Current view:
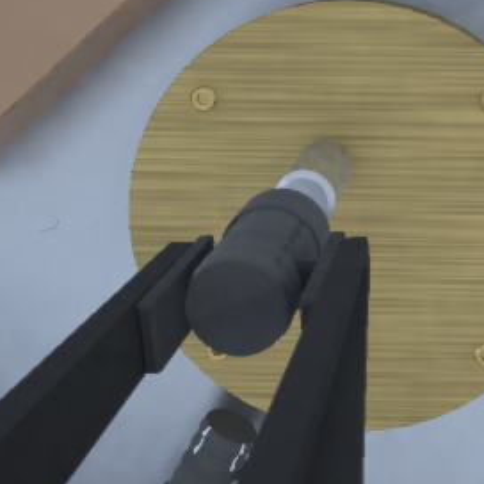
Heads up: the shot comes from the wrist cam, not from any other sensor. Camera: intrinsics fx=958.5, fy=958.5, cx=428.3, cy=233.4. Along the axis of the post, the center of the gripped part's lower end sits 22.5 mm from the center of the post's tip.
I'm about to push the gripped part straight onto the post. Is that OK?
Yes. It's lined up and straight, so push it straight on.

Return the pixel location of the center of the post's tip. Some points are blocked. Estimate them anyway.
[303, 201]

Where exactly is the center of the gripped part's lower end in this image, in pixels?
[283, 233]

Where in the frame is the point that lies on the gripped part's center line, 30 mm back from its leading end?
[247, 291]

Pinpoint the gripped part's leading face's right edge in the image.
[330, 234]

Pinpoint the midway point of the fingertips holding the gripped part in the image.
[274, 261]

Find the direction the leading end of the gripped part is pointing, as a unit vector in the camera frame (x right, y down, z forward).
[0.03, -0.28, 0.96]

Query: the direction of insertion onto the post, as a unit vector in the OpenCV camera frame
[0.03, -0.28, 0.96]

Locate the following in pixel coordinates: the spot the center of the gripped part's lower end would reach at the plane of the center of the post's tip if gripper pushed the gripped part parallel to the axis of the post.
[303, 201]

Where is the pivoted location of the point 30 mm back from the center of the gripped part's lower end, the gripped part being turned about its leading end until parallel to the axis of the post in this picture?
[247, 291]
